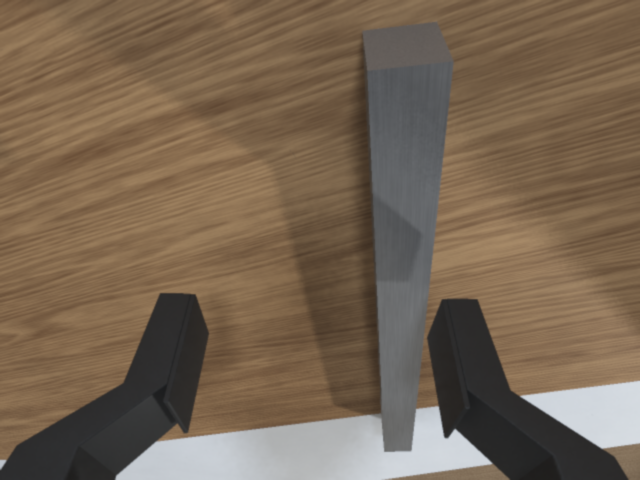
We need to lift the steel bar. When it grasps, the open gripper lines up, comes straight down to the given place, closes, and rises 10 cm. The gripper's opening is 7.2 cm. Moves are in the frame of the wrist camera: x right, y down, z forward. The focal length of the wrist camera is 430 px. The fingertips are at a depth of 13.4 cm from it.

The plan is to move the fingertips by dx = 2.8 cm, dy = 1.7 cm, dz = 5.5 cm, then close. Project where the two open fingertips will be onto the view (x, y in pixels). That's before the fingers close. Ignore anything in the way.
(300, 330) and (464, 333)

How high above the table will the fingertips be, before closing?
0.5 cm

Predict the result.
It's held firmly, and lifts cleanly.
